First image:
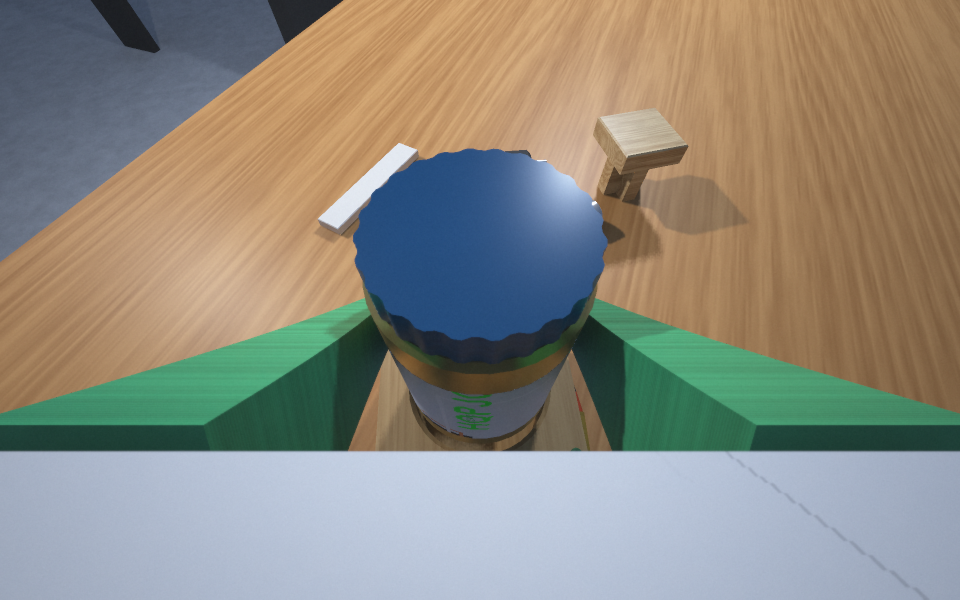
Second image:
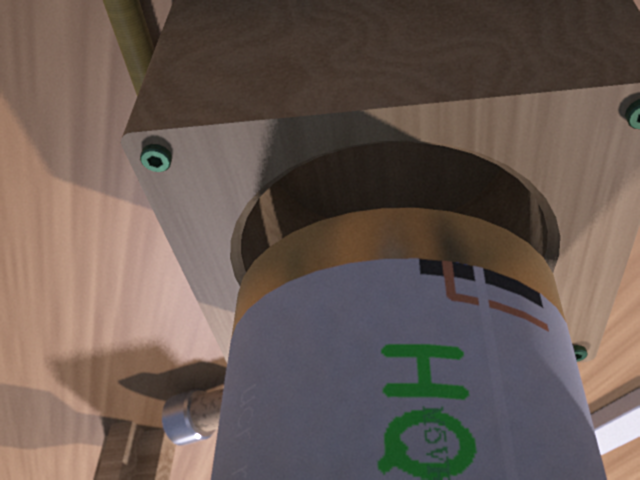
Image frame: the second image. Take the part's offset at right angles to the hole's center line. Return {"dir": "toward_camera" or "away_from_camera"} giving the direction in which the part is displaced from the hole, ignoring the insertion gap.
{"dir": "away_from_camera"}
